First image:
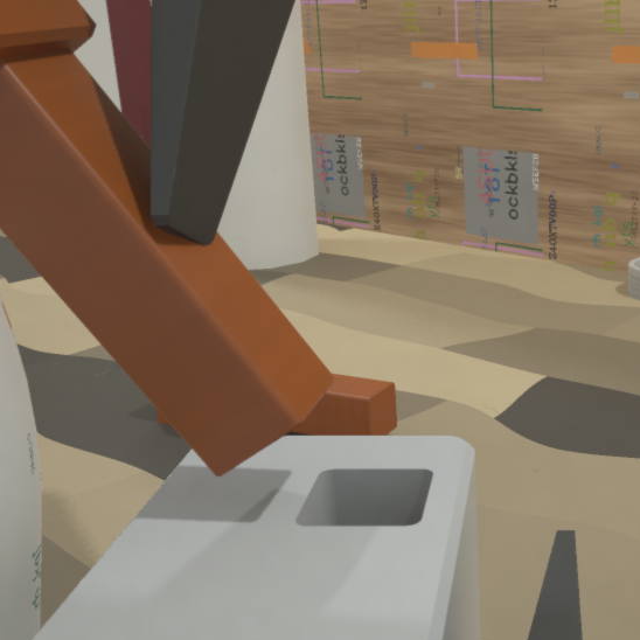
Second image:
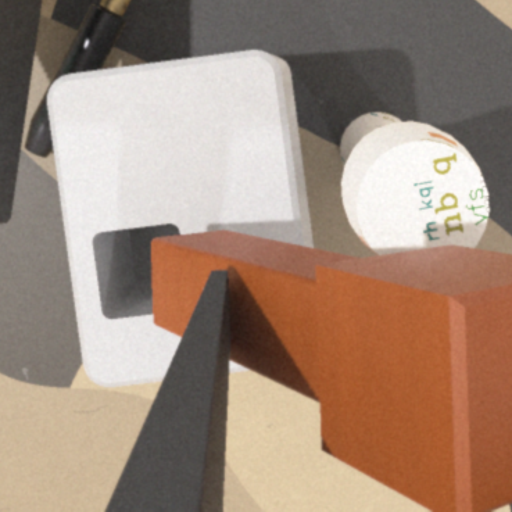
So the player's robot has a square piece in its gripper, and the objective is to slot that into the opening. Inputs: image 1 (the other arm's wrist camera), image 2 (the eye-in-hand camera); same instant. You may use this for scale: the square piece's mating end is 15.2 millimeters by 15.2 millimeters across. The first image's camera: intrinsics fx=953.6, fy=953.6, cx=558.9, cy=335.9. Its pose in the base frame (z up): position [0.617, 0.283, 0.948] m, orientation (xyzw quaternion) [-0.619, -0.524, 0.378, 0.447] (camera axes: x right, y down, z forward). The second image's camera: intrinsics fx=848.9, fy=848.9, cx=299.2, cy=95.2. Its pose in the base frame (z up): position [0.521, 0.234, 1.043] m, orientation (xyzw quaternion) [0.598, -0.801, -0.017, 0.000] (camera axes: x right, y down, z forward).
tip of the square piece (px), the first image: [279, 427]
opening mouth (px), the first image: [367, 495]
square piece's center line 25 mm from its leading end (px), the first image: [155, 279]
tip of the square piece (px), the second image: [191, 276]
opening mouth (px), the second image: [140, 271]
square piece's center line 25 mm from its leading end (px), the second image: [263, 300]
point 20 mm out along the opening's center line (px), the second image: [115, 299]
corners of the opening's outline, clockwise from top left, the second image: [90, 233], [178, 222], [190, 309], [102, 320]
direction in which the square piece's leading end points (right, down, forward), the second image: [-0.55, 0.03, 0.84]
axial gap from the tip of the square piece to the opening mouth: 10.6 mm
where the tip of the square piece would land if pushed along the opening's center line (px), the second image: [199, 262]
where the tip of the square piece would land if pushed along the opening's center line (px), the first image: [286, 496]

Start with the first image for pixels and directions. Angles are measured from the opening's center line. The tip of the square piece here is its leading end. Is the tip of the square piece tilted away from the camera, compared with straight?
No

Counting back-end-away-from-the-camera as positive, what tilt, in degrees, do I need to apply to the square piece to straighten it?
-11 degrees

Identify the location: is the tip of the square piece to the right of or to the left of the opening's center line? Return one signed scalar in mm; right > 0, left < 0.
-11.0

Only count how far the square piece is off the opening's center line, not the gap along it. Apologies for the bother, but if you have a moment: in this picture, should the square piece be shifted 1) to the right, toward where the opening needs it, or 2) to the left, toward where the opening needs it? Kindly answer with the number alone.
1

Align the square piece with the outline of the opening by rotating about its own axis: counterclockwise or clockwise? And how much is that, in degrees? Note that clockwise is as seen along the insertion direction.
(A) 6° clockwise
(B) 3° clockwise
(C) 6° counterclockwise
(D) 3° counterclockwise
C

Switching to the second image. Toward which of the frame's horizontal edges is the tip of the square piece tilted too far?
Toward the bottom edge
